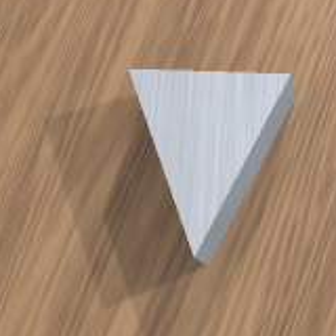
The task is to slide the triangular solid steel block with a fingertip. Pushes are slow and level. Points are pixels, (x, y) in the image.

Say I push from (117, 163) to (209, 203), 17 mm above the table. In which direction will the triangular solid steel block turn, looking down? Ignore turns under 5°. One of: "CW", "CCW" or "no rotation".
CCW

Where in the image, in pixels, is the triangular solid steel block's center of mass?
(211, 140)

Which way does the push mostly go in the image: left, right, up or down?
right
